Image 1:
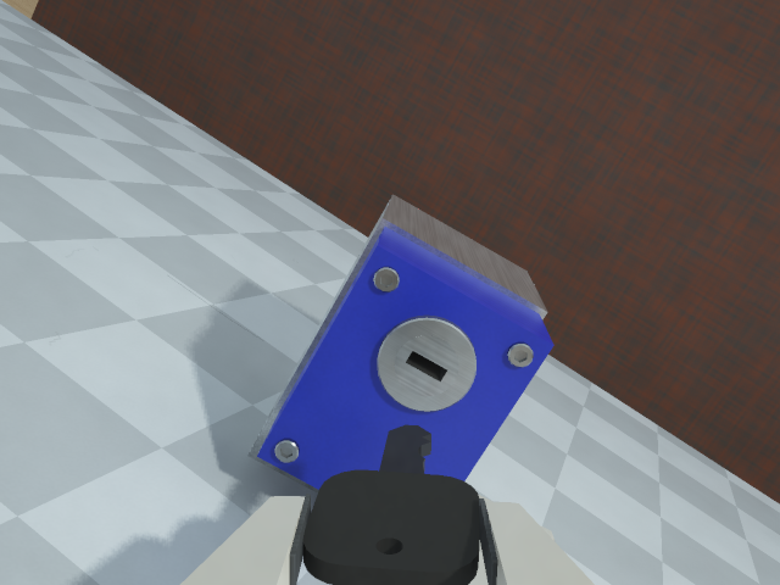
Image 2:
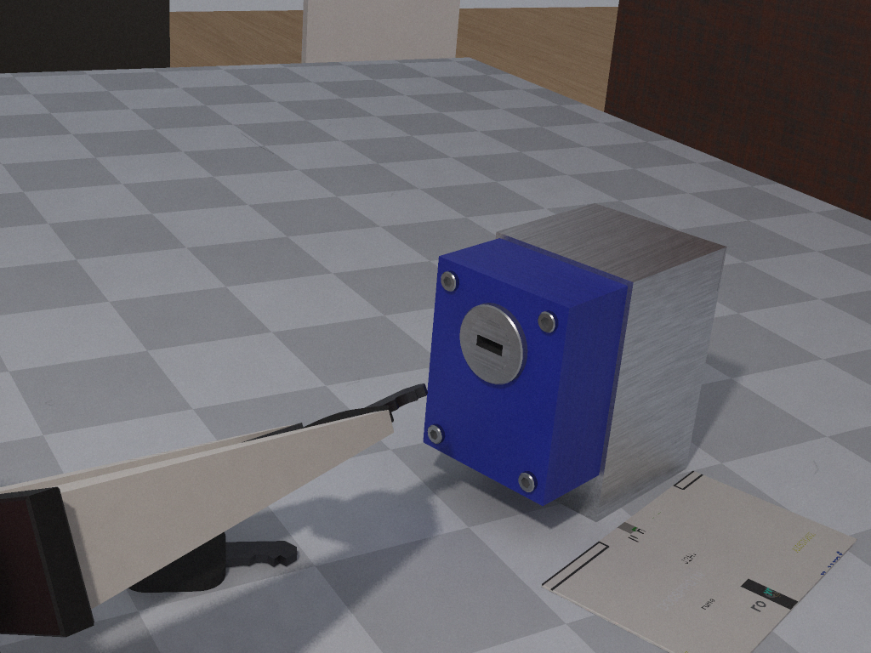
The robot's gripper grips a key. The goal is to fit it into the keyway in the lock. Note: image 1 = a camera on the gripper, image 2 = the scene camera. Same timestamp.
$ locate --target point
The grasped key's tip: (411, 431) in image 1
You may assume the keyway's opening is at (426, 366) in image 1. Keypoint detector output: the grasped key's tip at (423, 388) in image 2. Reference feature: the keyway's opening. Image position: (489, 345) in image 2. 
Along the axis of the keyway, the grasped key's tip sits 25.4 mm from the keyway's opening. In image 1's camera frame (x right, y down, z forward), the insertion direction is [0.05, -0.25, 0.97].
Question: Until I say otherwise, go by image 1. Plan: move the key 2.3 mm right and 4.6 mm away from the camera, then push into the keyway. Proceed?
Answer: No. That move goes the wrong way. Tilt the key's rear end 2.8° right and 3.5° towards the camera, pivoting on its tip. Roll it 28.2° clockwise, as seen from its rear end. Shift the key 2.3 mm right and 4.6 mm towards the camera. Then slide it straight in.
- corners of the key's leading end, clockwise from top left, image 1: (405, 424), (418, 425), (418, 437), (405, 436)
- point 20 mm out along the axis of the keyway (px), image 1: (425, 399)
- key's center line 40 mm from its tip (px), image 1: (389, 557)
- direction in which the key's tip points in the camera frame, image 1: [0.10, -0.30, 0.95]
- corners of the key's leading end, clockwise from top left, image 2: (418, 384), (424, 383), (428, 392), (421, 393)
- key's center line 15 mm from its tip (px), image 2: (380, 408)
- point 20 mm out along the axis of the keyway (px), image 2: (439, 364)
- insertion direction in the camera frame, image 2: [0.68, -0.24, 0.69]
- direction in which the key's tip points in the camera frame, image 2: [0.70, -0.31, 0.65]
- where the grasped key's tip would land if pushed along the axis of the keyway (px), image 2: (487, 362)
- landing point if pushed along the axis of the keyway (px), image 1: (415, 384)
